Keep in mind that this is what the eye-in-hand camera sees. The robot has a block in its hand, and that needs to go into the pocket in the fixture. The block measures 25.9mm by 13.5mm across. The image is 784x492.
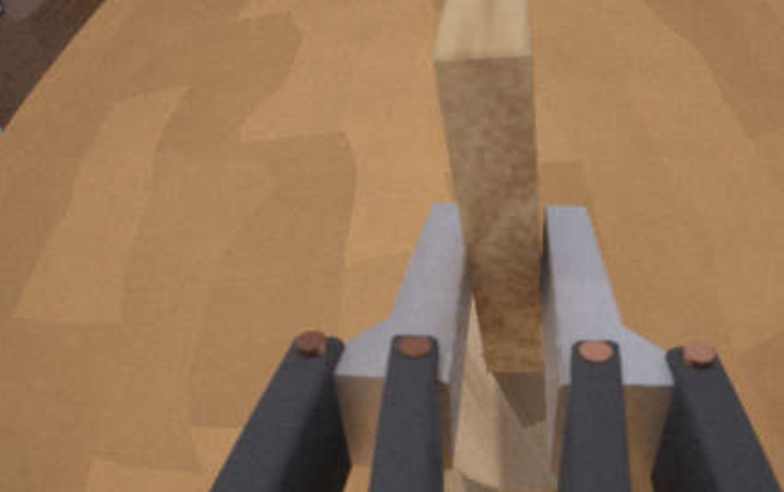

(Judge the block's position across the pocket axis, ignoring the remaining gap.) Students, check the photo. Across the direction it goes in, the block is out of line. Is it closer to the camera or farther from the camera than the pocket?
Farther

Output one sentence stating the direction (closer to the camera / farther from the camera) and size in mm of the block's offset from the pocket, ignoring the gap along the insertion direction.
The block is 5.2 mm farther from the camera.

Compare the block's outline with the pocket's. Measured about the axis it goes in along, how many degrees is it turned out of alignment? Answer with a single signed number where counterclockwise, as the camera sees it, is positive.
-28 degrees

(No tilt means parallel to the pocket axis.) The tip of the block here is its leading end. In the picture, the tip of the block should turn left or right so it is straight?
left

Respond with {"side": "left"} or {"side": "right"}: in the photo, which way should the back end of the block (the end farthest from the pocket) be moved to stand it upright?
{"side": "right"}

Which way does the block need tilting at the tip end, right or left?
Left

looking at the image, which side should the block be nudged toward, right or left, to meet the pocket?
right

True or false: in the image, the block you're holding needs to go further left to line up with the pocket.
False

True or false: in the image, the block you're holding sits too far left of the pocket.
True

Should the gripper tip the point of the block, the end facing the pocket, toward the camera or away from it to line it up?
Toward the camera
